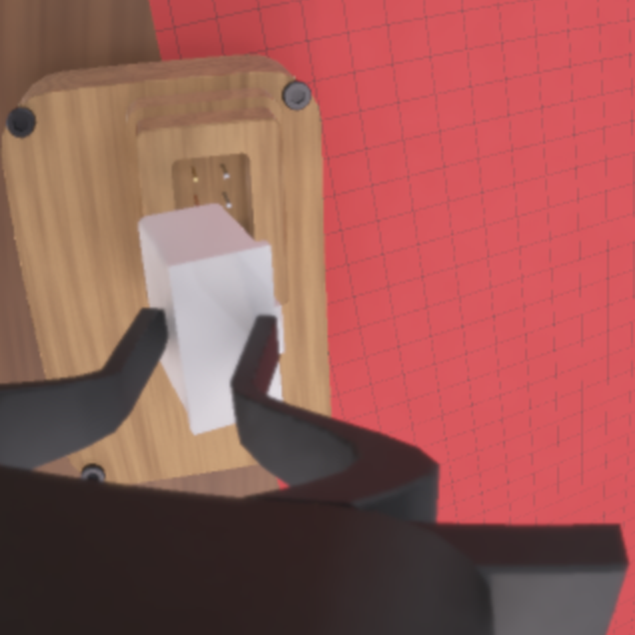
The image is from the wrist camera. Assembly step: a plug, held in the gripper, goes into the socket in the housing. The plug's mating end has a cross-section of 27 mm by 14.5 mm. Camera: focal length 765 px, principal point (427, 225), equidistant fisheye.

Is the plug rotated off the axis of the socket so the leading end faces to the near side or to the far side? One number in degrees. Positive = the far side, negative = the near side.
-2
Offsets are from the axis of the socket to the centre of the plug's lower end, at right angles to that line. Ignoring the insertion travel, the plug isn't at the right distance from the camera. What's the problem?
It's too far from the camera.
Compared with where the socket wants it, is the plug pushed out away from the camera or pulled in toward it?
Pushed out
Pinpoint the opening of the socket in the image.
(215, 224)
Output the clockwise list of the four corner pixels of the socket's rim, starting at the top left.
(170, 160), (249, 152), (258, 283), (184, 293)
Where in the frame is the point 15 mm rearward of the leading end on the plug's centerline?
(214, 322)
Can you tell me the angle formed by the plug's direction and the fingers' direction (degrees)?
34 deg
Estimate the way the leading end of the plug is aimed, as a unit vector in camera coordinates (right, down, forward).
[-0.53, -0.34, 0.78]
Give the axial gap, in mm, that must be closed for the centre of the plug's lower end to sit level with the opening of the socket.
19.4 mm
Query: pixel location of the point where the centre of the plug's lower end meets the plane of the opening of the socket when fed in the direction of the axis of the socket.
(180, 239)
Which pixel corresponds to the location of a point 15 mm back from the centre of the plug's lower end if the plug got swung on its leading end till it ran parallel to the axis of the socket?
(195, 325)
